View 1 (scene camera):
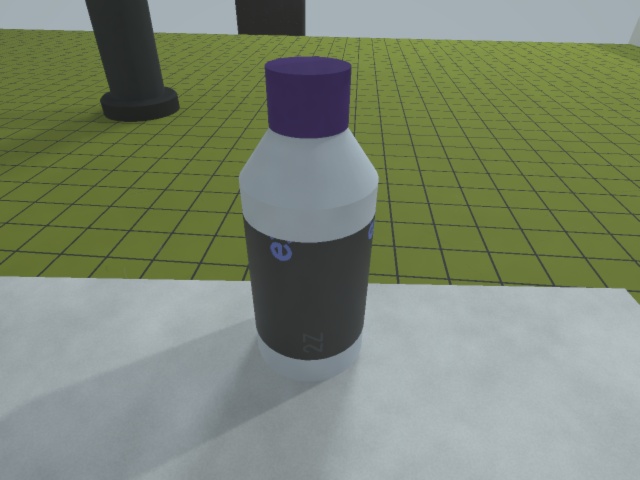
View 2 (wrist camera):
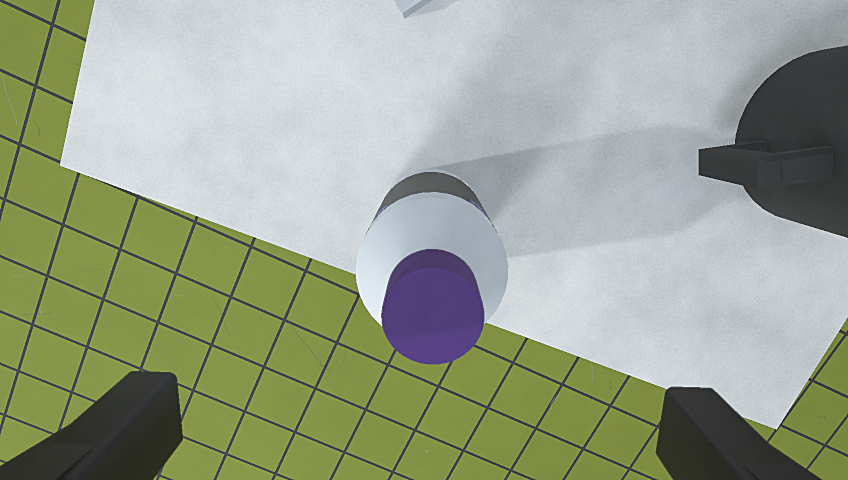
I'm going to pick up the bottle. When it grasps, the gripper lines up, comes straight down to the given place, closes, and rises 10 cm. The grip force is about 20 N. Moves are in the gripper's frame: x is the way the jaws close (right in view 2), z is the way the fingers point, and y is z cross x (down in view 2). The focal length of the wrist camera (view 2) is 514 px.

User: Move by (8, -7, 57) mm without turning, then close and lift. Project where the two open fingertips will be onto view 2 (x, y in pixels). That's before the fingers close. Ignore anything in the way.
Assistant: (290, 286) and (607, 295)

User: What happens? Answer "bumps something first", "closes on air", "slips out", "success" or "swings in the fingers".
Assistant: success

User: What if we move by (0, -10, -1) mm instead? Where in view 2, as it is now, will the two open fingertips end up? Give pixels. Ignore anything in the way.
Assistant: (175, 367) and (667, 381)

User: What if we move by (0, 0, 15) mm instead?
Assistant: (210, 372) and (631, 384)

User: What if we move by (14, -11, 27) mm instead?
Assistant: (283, 309) and (675, 320)

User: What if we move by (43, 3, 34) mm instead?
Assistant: (397, 352) and (761, 363)

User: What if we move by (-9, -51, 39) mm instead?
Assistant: (199, 144) and (583, 155)

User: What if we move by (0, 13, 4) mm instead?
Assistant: (194, 452) and (643, 465)
